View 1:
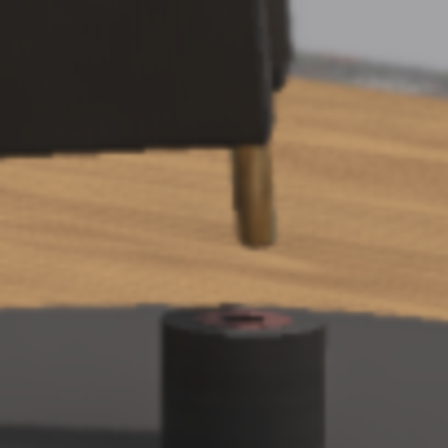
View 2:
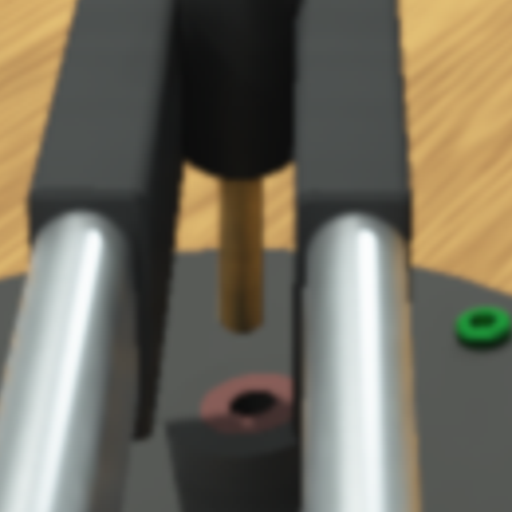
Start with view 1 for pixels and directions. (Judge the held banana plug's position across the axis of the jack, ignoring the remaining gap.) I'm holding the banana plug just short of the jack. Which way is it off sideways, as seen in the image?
Right.
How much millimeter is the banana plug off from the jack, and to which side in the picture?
1 mm to the right
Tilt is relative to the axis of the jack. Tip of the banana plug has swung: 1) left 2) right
2
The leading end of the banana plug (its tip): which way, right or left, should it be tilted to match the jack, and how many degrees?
Left, 6°
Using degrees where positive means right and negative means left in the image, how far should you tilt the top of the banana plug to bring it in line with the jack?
6°
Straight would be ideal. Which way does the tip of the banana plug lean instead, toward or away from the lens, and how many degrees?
Away from the lens, 7°
